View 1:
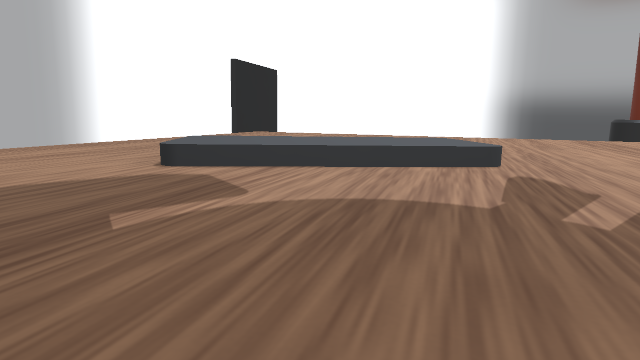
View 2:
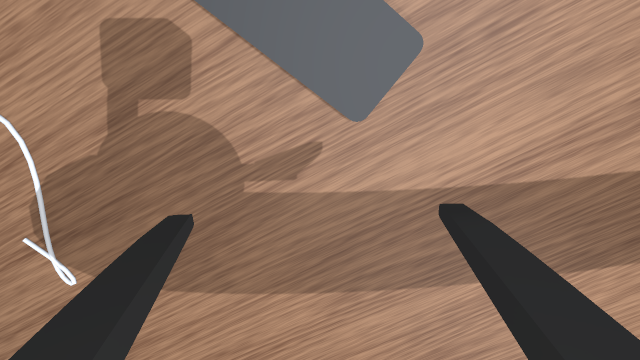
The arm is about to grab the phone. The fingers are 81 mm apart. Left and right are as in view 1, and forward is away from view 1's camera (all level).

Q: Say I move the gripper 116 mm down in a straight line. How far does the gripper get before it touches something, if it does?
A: All the way
